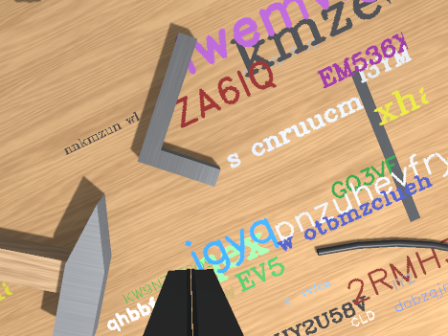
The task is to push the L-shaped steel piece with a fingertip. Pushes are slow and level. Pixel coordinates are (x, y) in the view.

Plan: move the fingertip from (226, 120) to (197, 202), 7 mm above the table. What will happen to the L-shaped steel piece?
It slides, and turns clockwise by about 30° (seen from above).
